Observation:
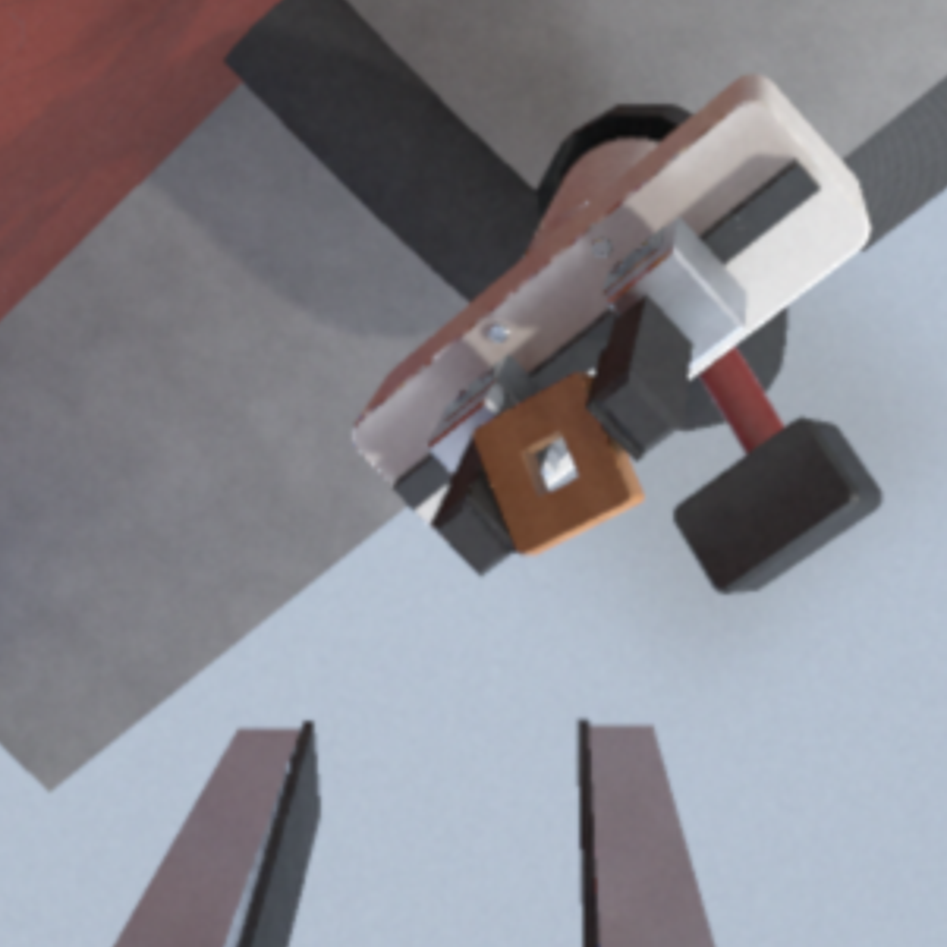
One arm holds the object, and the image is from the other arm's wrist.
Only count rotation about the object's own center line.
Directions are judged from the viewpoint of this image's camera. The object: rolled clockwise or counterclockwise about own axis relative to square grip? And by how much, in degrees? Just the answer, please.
clockwise, 9 deg

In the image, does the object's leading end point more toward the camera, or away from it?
toward
